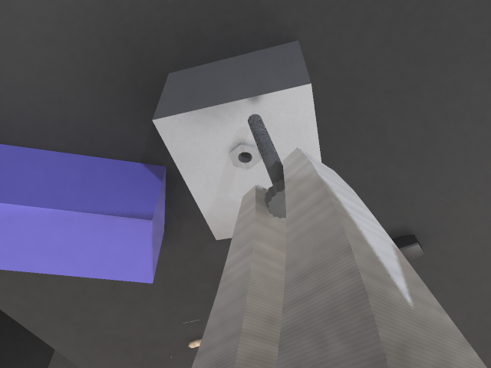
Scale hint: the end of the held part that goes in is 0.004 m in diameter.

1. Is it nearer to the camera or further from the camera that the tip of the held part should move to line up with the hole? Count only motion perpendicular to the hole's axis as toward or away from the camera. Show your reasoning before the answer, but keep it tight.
Tip at (254, 119), hole at (245, 157)
Gap along the axis ≈ 4.7 mm
Pushed straight in, it lands at (254, 110)
Its miss has a component of 46.5 px nearer to the camera
Scale that way ≈ 2.64 px/mm
Offset = 46.5 / 2.64 = 17.6 mm
=> further
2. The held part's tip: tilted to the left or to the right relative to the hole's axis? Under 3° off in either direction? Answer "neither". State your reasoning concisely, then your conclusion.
Tip at (254, 119)
20 mm back along its center line: (273, 165)
If it were straight, that would be at (256, 167)
The difference has a component of 17.6 px to the right
At about 4.23 px/mm, that's 17.6 / 4.23 = 4.2 mm
Its back end leans asin(4.2 / 20) = 12° that way, so its tip points to the left
=> left
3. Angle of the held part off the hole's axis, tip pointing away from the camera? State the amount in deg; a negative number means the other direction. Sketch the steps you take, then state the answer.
Tip at (254, 119)
20 mm back along its center line: (273, 165)
If it were straight, that would be at (256, 167)
The difference has a component of 0.6 px nearer to the camera
At about 3.17 px/mm, that's 0.6 / 3.17 = 0.2 mm
Its back end leans asin(0.2 / 20) = 1° that way, so its tip points further from the camera
=> 1
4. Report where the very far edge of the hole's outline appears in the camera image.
(245, 162)
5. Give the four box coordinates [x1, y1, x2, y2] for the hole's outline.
[238, 152, 252, 162]
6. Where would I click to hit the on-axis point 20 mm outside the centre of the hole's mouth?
(245, 202)
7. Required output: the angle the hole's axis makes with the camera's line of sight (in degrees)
40°
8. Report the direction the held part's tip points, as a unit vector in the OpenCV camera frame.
[-0.21, -0.67, 0.71]
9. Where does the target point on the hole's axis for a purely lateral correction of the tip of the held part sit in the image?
(245, 167)
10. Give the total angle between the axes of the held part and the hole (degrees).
12°
